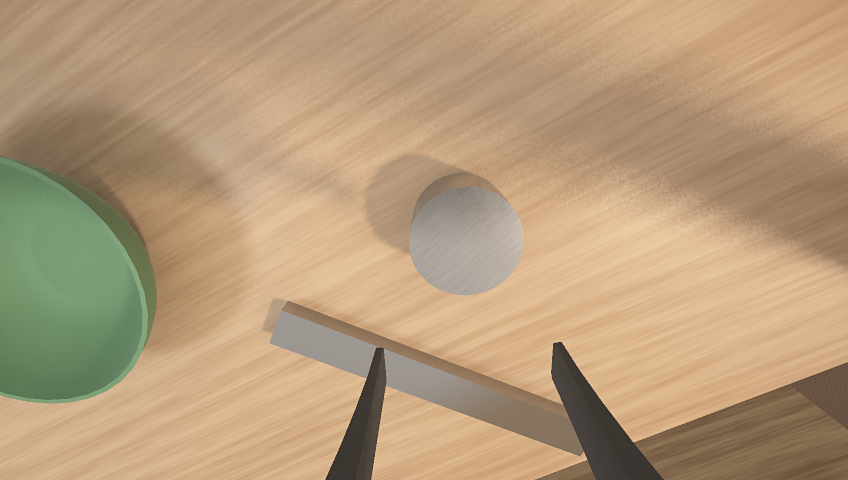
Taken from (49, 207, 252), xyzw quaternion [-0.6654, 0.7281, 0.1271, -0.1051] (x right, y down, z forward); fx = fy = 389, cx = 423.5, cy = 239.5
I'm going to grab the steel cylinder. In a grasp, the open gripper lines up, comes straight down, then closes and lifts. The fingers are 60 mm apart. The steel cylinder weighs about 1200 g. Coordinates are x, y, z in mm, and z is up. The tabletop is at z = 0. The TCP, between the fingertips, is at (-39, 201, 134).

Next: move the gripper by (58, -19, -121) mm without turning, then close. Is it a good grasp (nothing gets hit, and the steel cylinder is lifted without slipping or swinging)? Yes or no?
No

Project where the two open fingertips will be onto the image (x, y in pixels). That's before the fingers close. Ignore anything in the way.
(425, 155) and (525, 151)
